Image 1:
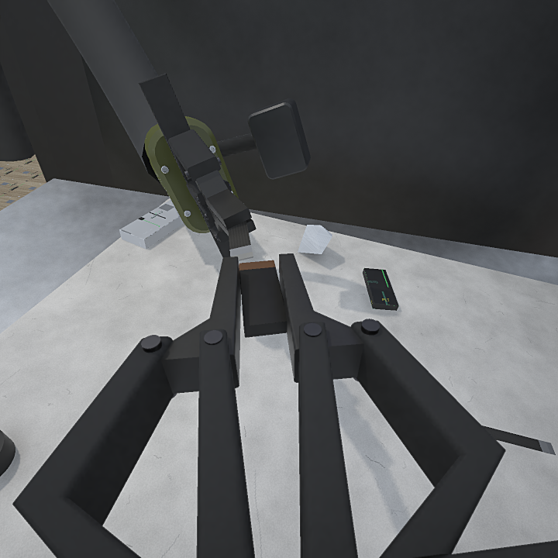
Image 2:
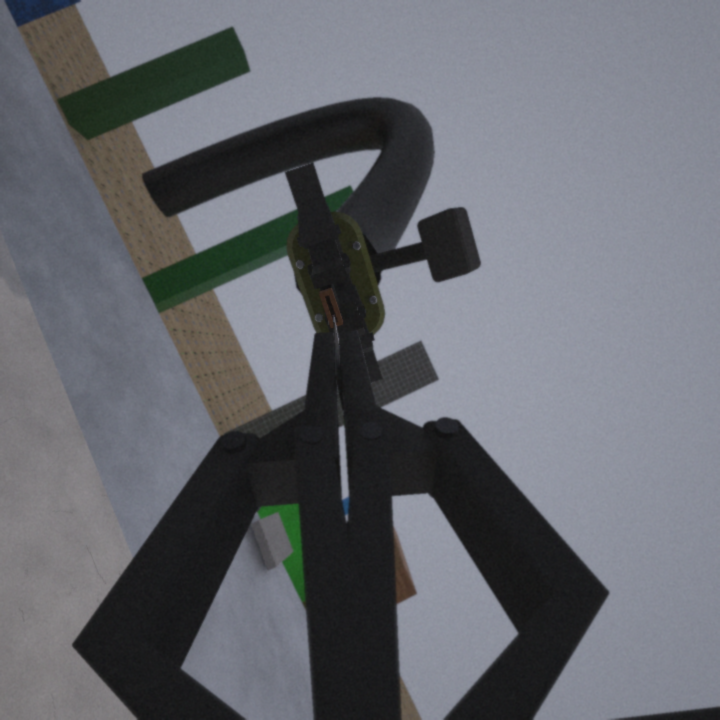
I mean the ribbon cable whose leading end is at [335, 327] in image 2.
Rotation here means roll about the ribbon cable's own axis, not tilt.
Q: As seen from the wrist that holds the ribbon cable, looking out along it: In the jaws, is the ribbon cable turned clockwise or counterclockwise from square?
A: counterclockwise

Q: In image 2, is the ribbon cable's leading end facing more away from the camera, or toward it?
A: away

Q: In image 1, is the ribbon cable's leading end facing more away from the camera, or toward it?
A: toward

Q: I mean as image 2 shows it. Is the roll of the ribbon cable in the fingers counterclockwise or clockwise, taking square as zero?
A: counterclockwise
